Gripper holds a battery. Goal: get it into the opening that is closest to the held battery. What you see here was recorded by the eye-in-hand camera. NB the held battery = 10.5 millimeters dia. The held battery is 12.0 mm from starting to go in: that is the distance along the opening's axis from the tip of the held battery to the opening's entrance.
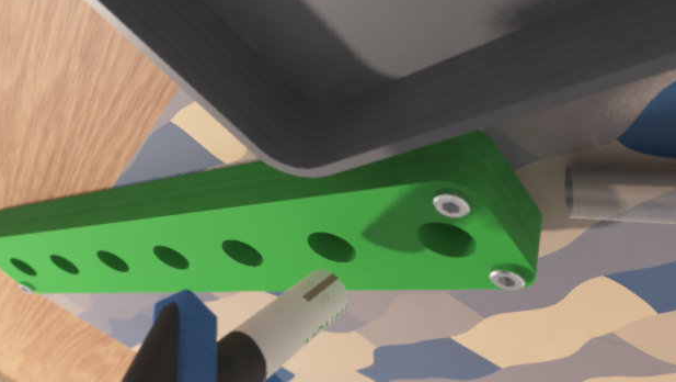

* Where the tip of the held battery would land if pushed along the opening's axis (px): (343, 245)
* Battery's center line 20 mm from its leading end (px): (273, 335)
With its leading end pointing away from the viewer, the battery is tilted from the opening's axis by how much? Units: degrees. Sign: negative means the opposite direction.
26
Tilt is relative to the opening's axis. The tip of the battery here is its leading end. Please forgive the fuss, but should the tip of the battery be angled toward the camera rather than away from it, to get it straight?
Yes
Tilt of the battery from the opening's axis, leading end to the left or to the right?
Right
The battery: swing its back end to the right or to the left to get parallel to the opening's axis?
Right
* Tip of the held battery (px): (327, 291)
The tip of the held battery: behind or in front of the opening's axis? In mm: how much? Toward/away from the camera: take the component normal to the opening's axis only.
2.9 mm in front
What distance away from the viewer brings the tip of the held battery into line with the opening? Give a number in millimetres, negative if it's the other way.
2.9
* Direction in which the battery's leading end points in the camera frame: [0.64, -0.18, 0.75]
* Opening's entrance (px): (331, 247)
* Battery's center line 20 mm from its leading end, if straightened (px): (298, 380)
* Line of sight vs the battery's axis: 42°
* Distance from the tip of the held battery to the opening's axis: 3.7 mm
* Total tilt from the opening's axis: 33°
